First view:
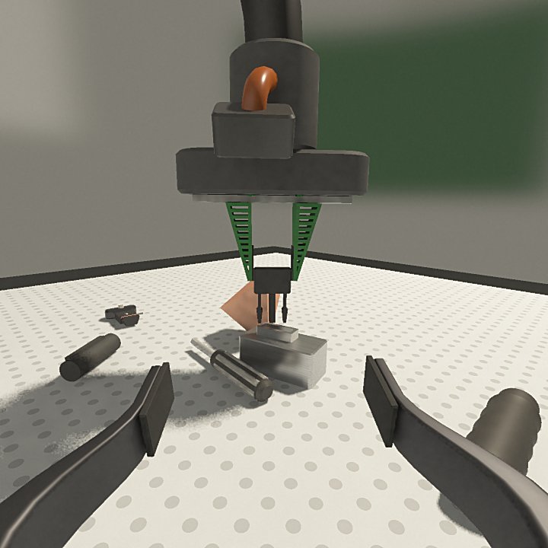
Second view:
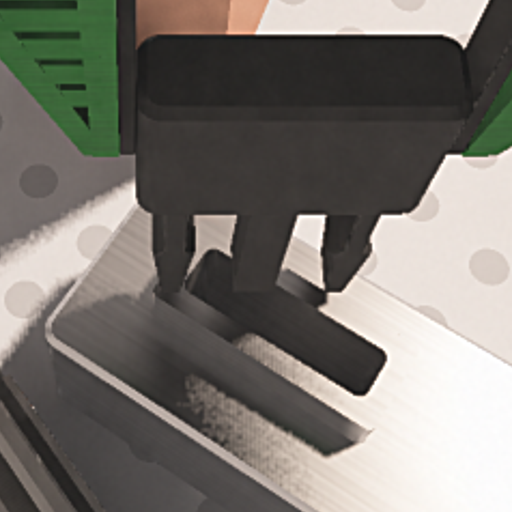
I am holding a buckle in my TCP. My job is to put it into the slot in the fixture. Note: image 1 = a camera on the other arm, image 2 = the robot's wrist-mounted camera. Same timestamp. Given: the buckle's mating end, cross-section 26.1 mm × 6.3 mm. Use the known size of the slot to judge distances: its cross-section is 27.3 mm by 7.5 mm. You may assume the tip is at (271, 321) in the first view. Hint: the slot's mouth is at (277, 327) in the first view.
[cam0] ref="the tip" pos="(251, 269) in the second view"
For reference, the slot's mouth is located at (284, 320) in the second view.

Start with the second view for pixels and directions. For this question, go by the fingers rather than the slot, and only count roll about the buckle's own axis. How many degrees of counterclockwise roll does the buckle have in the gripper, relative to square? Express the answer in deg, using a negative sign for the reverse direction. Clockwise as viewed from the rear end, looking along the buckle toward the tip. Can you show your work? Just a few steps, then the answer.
Across its tip, its midline runs from (160, 269) to (342, 269)
Square in the fingers, that would run from (160, 269) to (342, 269)
So it's rolled about 0°
Answer: 0
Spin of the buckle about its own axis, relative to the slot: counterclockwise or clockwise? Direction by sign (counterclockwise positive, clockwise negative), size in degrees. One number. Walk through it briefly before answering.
Across its tip, its midline runs from (160, 269) to (342, 269)
Matched to the slot, that would run from (174, 223) to (330, 317)
So it's rolled about 34° counterclockwise
Answer: 34
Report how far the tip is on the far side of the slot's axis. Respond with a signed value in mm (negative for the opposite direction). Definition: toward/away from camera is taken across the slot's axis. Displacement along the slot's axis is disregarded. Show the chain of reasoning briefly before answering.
The second view: tip at (251, 269), slot at (284, 320)
The first view: tip at (271, 321), slot at (277, 327)
Let g be the gap along the axis, d the offset away from the second view's camera, and s the offset to the right in the second view
s ≈ -6.0 mm
In the second view it looks 4.5 mm out along the axis: 0.36 g + 0.93 d + 0.06 s = 4.5
In the first view it looks 4.6 mm out along the axis: 0.93 g + 0.35 d - 0.09 s = 4.6
Solving: g = 2.8 mm, d = 4.1 mm
Answer: 4.1
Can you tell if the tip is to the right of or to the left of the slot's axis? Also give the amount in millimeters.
left, 6.0 mm
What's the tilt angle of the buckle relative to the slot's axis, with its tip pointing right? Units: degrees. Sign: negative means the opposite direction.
0
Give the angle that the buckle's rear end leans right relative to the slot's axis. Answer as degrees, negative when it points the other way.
0
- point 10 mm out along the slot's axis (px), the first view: (277, 315)
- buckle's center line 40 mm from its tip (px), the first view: (272, 275)
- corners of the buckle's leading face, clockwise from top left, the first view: (257, 320), (285, 320), (286, 323), (257, 323)
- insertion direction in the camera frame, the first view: [-0.01, 0.98, 0.21]
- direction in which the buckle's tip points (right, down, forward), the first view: [-0.01, 0.98, 0.21]
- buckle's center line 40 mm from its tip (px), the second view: (294, 107)
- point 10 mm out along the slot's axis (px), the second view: (295, 292)
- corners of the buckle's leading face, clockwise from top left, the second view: (159, 247), (340, 247), (344, 292), (160, 292)
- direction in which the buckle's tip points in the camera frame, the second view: [0.00, 0.43, 0.90]
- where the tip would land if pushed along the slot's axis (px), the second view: (249, 277)
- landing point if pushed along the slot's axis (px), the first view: (271, 324)
